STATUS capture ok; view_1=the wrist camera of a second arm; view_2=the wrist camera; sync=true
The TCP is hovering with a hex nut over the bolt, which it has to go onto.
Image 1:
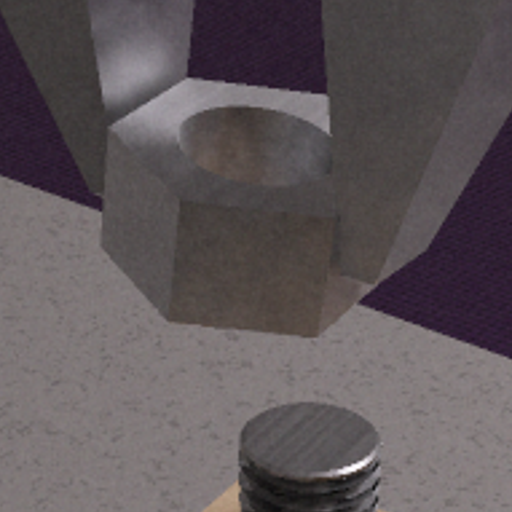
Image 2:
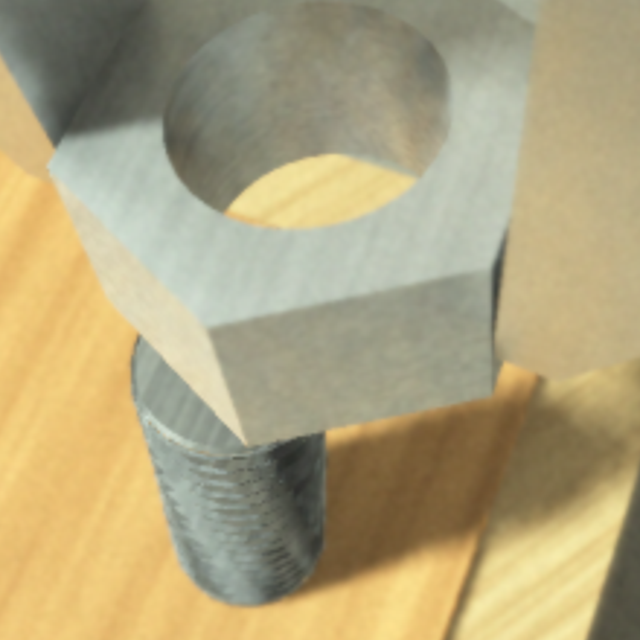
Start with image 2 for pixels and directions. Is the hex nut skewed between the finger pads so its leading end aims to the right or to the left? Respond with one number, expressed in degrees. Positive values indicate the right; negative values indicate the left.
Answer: +7.0
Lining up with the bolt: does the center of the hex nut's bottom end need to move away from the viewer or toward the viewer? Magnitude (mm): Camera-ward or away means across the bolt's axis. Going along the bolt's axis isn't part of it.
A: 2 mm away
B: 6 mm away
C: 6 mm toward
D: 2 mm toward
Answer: A
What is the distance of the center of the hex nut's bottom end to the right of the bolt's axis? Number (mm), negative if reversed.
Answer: +8
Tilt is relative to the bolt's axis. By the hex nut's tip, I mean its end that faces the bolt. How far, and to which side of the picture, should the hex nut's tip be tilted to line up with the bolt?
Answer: 6.6° to the left
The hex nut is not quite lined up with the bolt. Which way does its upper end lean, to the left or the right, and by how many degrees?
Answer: To the left, 6.6°
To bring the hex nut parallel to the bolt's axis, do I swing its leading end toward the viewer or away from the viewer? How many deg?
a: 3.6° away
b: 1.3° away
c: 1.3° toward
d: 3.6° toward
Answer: a
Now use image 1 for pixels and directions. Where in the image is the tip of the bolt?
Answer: [310, 436]
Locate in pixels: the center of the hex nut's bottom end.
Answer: [243, 264]
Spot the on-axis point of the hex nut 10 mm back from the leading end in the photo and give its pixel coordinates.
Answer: [254, 177]
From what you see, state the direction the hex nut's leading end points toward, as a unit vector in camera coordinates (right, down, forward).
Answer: [-0.14, 0.73, 0.66]
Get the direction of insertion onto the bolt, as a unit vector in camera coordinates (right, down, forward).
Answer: [-0.03, 0.79, 0.61]
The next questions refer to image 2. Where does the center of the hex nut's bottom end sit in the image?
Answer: [332, 253]
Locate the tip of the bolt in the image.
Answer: [227, 362]
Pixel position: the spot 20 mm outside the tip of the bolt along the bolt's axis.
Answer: [209, 215]
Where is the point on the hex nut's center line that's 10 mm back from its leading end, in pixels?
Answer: [313, 151]
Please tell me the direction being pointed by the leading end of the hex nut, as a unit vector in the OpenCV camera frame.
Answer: [0.14, 0.46, 0.88]
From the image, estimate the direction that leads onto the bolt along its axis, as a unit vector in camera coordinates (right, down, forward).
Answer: [0.02, 0.41, 0.91]
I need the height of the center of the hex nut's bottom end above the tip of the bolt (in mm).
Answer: 19 mm
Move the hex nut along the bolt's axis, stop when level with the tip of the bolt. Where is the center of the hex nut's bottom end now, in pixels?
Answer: [328, 384]
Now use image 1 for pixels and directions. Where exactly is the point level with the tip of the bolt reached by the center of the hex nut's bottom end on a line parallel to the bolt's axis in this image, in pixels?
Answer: [242, 420]
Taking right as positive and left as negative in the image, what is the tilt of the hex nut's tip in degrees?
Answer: -6.3°
